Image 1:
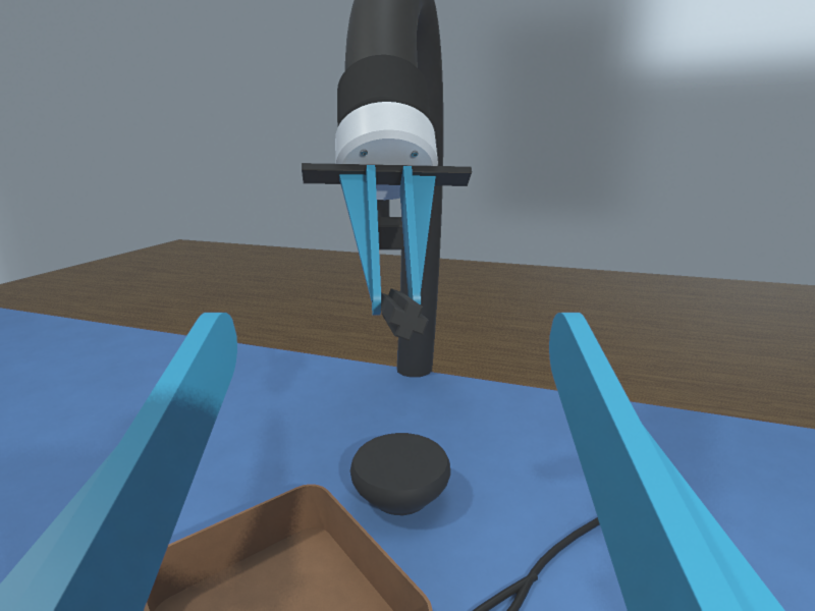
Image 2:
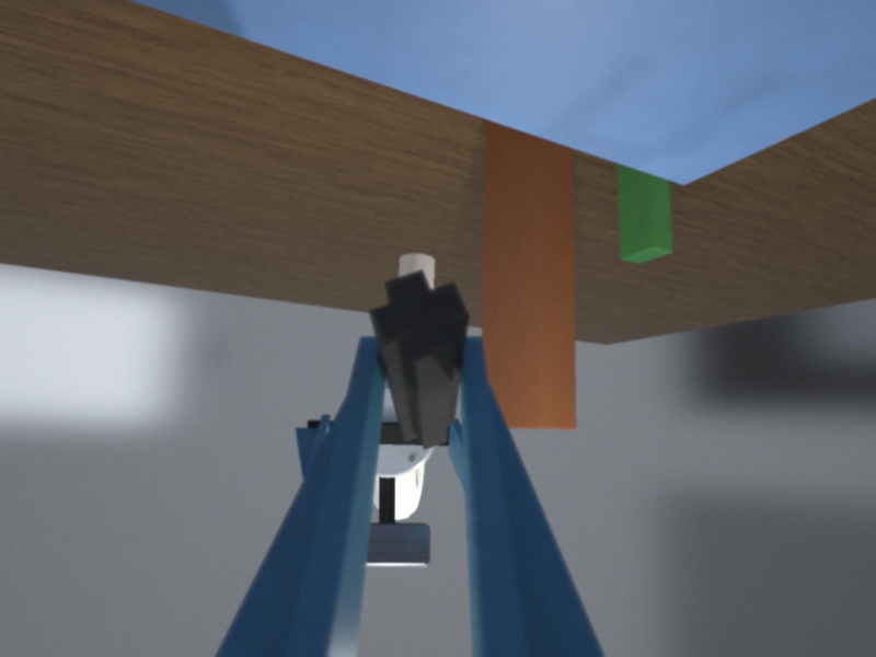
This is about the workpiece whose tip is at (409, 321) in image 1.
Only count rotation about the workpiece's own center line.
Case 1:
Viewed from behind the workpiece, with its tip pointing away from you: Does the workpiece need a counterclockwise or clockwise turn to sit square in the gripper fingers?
clockwise
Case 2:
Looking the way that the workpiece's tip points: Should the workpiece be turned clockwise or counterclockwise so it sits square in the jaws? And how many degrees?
21° clockwise
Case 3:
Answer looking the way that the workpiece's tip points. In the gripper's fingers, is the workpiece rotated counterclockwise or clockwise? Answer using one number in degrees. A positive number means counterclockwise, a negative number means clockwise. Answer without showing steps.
+21
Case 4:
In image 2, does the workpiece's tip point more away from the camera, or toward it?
away
